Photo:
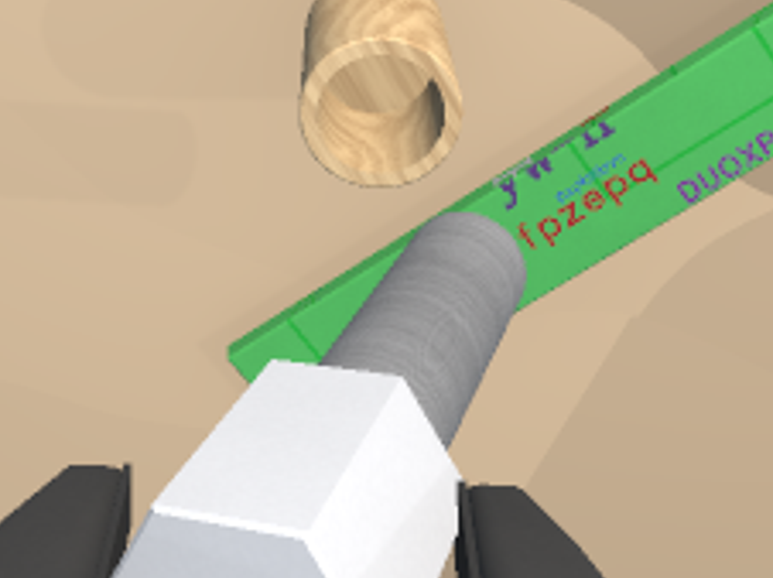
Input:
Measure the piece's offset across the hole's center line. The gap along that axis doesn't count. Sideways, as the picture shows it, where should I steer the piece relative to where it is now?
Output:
Further left
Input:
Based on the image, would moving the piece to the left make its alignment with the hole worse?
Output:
No
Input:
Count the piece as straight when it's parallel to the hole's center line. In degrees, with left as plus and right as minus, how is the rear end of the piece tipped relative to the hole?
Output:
+18°
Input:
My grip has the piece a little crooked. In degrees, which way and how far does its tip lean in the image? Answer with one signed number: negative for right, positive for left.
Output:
-18°
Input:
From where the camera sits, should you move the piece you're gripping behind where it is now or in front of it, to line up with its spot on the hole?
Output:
In front
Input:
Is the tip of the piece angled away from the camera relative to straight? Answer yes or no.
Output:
yes
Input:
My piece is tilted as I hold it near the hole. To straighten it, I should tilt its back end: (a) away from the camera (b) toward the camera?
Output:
a
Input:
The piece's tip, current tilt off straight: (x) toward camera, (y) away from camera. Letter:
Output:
y
